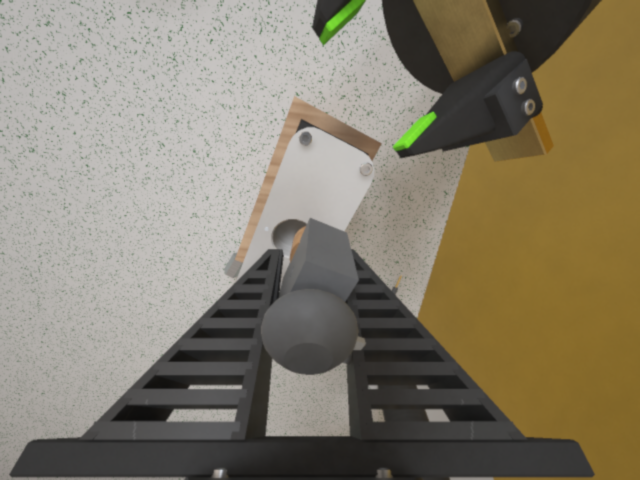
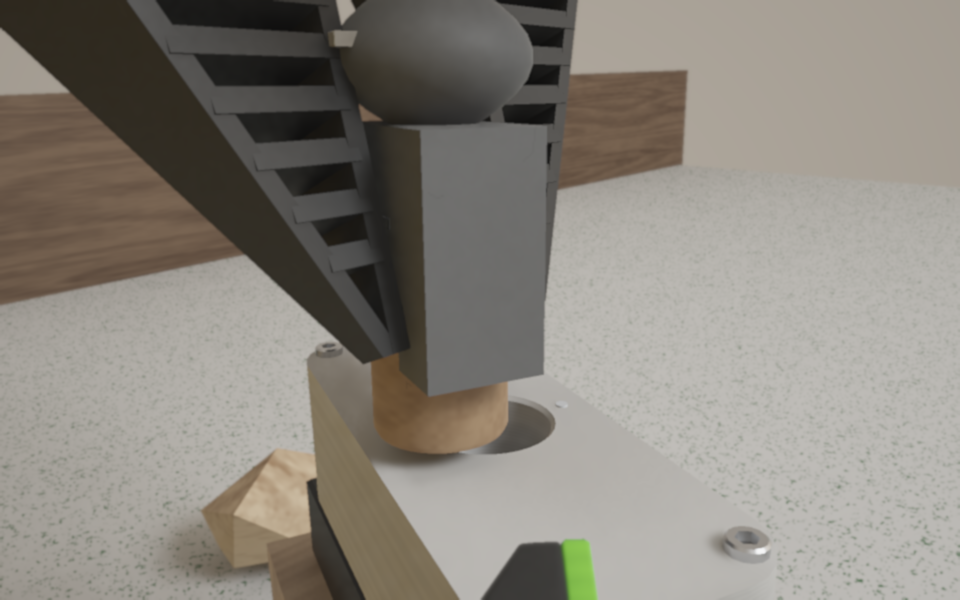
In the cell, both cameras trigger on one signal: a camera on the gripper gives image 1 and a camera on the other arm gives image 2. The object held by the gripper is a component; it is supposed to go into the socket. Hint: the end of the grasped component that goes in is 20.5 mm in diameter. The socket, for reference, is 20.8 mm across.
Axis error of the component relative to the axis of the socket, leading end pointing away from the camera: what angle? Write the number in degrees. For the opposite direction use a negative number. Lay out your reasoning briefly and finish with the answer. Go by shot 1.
Leading end at (314, 243)
50 mm back along its center line: (310, 321)
If it were straight, that would be at (315, 320)
The difference has a component of 2.2 px farther from the camera
At about 2.52 px/mm, that's 2.2 / 2.52 = 0.9 mm
Its rear end leans asin(0.9 / 50) = 1° that way, so its leading end points closer to the camera
=> -1
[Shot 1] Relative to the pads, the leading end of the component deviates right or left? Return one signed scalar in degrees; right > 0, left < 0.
0
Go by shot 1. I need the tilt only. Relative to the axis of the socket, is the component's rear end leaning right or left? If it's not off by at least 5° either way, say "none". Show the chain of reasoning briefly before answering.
Leading end at (314, 243)
50 mm back along its center line: (310, 321)
If it were straight, that would be at (315, 320)
The difference has a component of 4.7 px left
At about 3.37 px/mm, that's 4.7 / 3.37 = 1.4 mm
Its rear end leans asin(1.4 / 50) = 2° that way, so its leading end points right
=> none
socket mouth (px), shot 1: (293, 239)
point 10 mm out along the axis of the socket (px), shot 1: (291, 249)
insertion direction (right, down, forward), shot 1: [-0.03, -0.44, 0.90]
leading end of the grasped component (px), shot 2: (441, 424)
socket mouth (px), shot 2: (487, 421)
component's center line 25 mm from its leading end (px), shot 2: (437, 265)
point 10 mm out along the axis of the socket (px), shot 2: (486, 364)
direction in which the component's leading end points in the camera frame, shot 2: [0.01, 0.97, 0.25]
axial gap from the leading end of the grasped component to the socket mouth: 3.3 mm
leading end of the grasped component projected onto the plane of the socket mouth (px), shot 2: (442, 444)
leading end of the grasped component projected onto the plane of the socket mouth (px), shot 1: (314, 240)
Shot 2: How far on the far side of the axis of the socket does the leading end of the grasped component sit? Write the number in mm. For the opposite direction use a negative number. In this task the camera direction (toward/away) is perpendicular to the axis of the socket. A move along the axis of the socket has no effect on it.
-7.3
